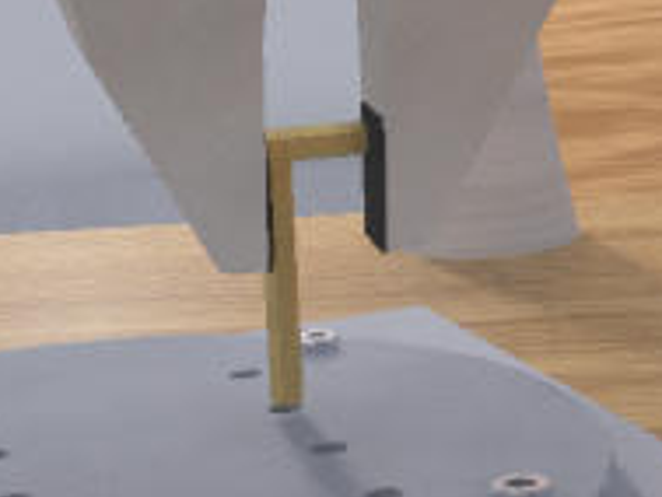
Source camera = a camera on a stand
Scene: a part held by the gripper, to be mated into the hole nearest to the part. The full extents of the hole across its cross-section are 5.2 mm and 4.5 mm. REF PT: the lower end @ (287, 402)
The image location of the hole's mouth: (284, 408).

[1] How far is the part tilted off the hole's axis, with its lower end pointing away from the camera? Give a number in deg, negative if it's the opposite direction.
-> -1

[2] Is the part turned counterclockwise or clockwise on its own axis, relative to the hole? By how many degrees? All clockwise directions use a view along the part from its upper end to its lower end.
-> Can't tell exactly from this view: somewhere between 28° clockwise and 19° counterclockwise. A closer look or another angle would help.

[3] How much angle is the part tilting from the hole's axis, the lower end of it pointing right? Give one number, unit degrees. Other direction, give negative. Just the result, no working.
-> -3

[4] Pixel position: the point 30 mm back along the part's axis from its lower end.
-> (275, 181)

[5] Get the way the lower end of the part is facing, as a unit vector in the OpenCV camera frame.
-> [0.07, 0.99, 0.15]

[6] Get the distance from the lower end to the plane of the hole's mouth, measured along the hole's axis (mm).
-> 1 mm

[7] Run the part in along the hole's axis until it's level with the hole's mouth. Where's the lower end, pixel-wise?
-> (288, 413)

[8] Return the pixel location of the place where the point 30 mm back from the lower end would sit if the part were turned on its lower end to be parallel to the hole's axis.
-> (263, 183)
